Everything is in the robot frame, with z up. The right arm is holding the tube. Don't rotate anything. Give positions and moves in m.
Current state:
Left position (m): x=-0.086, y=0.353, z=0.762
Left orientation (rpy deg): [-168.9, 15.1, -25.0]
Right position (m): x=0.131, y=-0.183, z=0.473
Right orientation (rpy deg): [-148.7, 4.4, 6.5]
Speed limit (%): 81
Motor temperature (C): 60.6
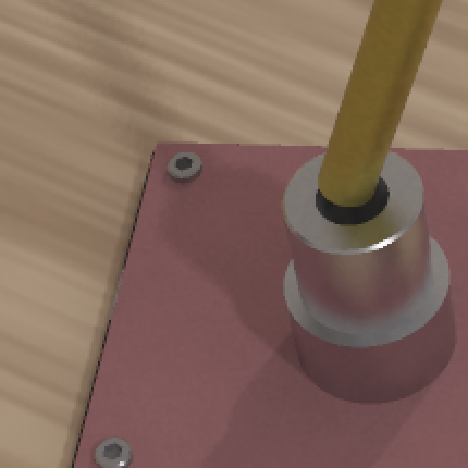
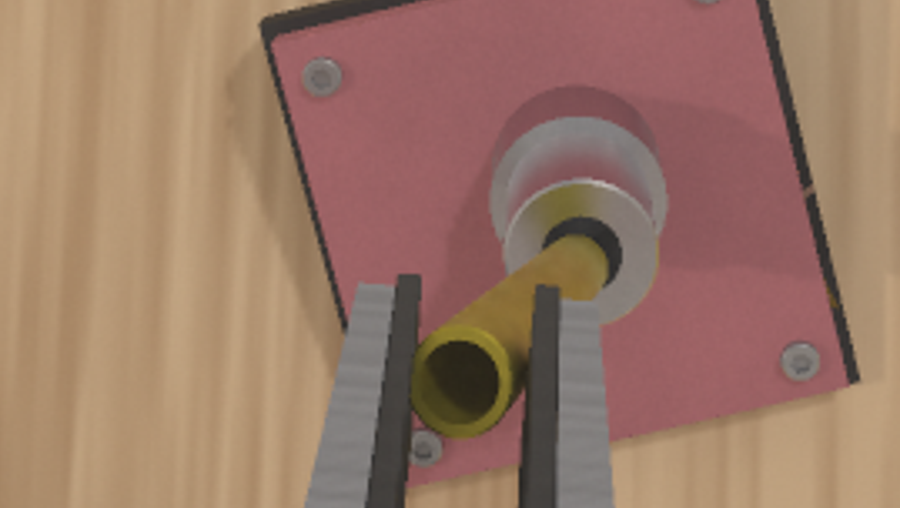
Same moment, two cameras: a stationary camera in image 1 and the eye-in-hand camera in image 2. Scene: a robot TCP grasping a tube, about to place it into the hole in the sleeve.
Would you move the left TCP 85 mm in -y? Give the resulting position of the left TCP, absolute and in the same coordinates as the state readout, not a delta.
x=-0.086, y=0.268, z=0.762
